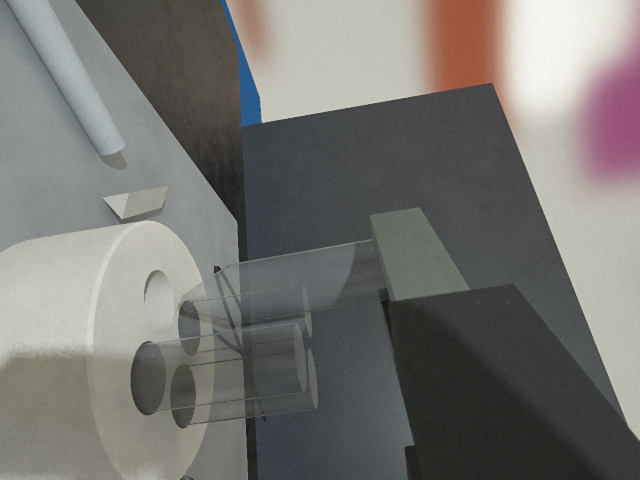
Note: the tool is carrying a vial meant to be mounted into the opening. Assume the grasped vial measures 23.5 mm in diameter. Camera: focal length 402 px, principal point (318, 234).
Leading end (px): (184, 302)
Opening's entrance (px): (160, 301)
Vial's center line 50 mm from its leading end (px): (306, 281)
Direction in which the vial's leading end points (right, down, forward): [-0.98, 0.18, 0.10]
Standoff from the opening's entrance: 0.91 cm
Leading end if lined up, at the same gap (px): (182, 297)
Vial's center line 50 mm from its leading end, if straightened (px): (307, 283)
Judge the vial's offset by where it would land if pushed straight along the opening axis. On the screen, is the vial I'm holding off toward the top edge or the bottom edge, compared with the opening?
bottom
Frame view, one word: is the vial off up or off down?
down
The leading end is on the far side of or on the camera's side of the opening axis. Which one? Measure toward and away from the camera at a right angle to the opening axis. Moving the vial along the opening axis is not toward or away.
Far side
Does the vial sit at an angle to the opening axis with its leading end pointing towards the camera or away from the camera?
Away
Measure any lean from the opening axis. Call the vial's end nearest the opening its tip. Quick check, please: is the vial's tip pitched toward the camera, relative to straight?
No
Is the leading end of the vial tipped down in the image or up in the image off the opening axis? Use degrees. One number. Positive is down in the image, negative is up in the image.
1
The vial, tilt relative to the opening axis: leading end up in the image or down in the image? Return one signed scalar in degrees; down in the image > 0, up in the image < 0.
1
